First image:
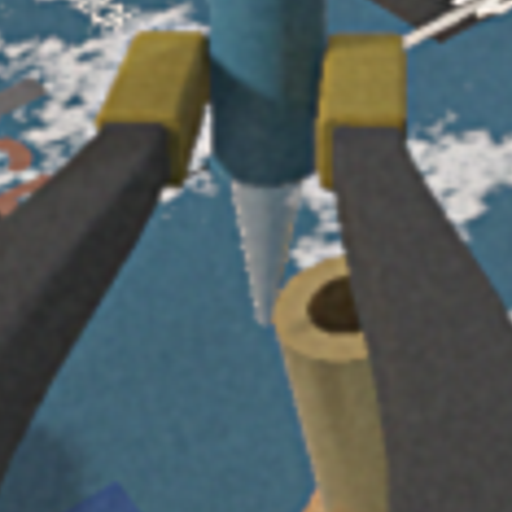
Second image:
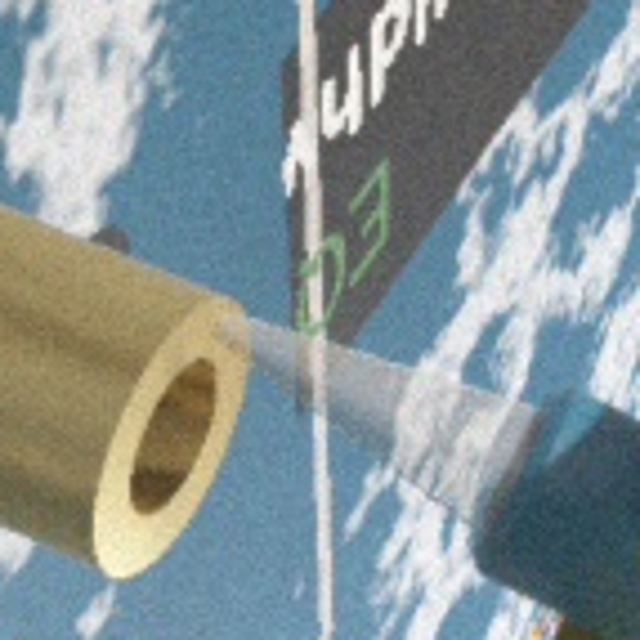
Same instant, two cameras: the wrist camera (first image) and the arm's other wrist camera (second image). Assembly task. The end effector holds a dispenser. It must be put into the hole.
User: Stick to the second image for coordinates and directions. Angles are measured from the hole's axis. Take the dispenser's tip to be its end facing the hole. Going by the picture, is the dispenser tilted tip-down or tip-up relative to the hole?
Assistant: tip-up

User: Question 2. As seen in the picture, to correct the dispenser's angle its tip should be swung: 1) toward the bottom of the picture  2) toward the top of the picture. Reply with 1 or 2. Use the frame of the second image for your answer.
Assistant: 1

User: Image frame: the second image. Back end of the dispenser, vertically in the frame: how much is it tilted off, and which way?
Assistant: 4°, down

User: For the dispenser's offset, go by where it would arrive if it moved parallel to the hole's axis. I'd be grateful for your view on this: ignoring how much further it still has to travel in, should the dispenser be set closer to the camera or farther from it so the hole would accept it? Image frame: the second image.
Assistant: farther

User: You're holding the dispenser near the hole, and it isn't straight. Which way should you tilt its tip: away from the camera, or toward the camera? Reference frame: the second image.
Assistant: away

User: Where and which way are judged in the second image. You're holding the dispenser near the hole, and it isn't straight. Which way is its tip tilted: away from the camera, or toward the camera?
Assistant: toward

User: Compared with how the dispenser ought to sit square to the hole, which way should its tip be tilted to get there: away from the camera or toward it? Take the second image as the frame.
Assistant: Away from the camera

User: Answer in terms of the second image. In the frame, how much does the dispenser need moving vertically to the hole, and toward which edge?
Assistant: 7.8 mm, toward the bottom edge
